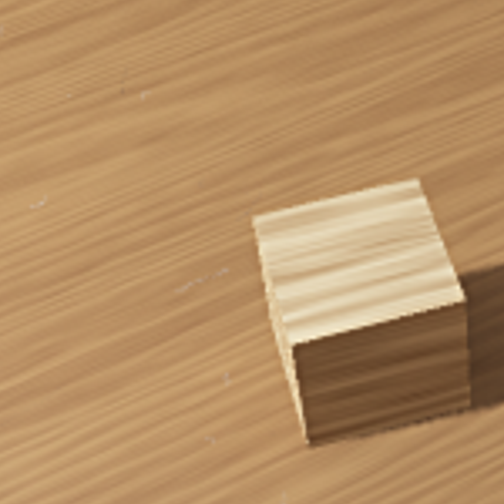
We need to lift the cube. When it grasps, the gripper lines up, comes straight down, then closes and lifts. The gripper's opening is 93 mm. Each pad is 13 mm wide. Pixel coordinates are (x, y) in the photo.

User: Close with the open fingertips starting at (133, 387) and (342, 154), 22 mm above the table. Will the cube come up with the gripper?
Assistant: No
